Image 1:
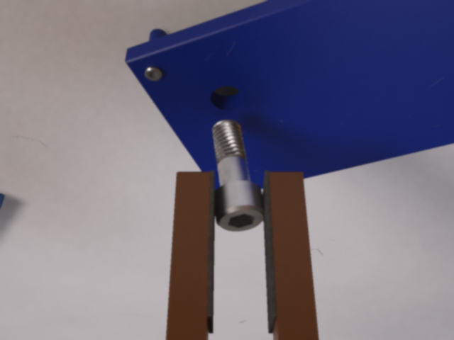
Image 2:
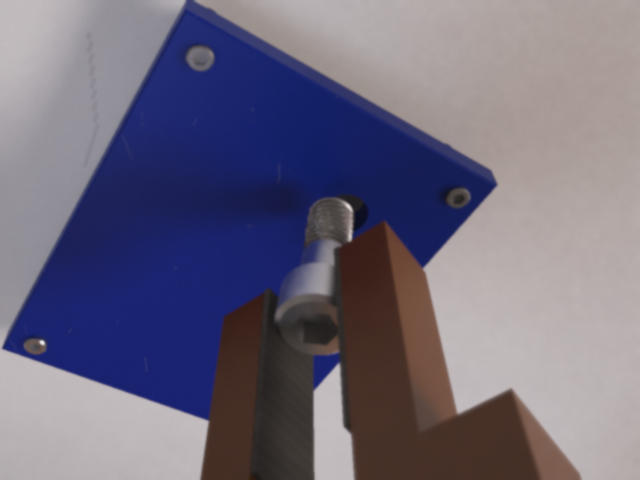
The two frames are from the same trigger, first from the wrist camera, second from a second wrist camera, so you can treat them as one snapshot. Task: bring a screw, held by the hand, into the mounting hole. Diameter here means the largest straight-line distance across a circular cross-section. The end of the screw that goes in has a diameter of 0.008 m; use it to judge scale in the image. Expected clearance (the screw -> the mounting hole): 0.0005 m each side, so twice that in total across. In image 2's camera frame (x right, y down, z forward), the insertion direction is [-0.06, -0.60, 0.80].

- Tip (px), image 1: (226, 128)
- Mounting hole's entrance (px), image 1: (226, 98)
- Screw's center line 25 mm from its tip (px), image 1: (239, 206)
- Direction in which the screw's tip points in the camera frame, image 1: [-0.13, -0.82, 0.56]
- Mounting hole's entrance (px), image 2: (344, 214)
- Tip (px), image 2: (331, 214)
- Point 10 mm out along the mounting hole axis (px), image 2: (349, 246)
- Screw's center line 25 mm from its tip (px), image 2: (318, 310)
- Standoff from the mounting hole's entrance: 6 mm
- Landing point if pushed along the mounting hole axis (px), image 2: (329, 195)
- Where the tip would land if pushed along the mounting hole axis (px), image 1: (226, 112)

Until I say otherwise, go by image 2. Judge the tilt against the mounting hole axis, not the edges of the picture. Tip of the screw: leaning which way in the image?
Right

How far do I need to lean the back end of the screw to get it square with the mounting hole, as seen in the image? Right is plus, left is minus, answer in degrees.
9°

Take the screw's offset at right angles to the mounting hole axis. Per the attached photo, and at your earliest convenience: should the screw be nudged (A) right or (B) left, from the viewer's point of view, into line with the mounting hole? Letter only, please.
A

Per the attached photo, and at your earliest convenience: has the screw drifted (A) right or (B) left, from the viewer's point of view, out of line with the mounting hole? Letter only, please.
B

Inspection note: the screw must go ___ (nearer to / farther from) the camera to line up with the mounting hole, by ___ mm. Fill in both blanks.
Farther from, 5 mm
